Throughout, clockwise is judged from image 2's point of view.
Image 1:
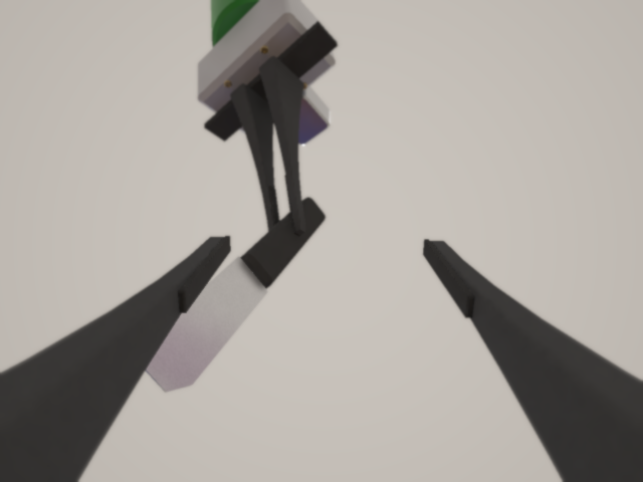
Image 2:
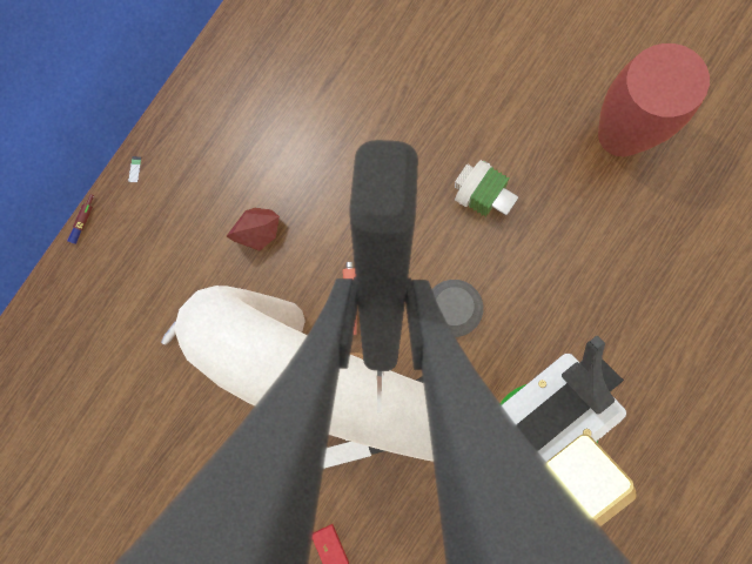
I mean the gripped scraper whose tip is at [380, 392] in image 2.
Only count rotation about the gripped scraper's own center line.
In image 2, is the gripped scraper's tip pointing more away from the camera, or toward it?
away

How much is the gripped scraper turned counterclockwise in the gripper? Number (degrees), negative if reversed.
-3

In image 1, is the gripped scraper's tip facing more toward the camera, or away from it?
toward
